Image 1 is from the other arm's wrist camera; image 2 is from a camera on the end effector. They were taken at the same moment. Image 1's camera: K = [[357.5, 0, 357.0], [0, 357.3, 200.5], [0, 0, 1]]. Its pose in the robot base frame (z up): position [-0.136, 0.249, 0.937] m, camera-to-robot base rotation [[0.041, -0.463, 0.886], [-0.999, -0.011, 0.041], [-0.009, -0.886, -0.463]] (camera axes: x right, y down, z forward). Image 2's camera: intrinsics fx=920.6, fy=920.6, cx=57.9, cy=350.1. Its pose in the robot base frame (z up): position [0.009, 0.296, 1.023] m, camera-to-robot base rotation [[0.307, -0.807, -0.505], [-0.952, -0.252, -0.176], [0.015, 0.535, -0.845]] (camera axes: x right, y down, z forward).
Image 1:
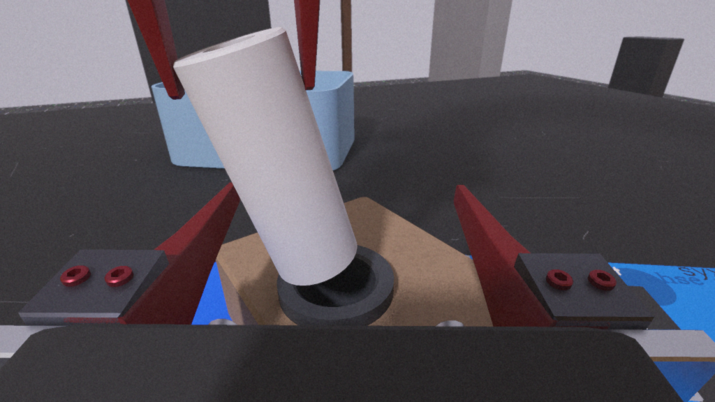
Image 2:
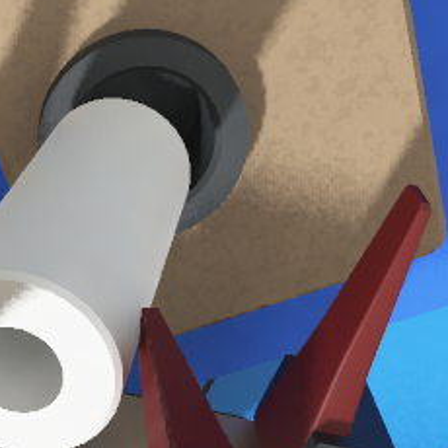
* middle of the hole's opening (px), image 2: (143, 145)
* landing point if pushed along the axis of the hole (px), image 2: (111, 150)
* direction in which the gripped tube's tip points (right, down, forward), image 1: [0.25, 0.82, 0.52]
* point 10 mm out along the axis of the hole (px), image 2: (148, 164)
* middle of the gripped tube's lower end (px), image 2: (115, 171)
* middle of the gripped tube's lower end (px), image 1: (317, 254)
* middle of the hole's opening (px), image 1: (335, 275)
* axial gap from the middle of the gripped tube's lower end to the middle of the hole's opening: 10.8 mm
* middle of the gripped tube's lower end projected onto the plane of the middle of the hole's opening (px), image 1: (319, 280)
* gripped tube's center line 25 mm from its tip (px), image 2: (84, 232)
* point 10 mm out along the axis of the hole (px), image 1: (334, 251)
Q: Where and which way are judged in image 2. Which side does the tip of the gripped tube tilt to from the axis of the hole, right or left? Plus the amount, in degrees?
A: 15° right
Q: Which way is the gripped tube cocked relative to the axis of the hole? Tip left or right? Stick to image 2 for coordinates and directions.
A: right
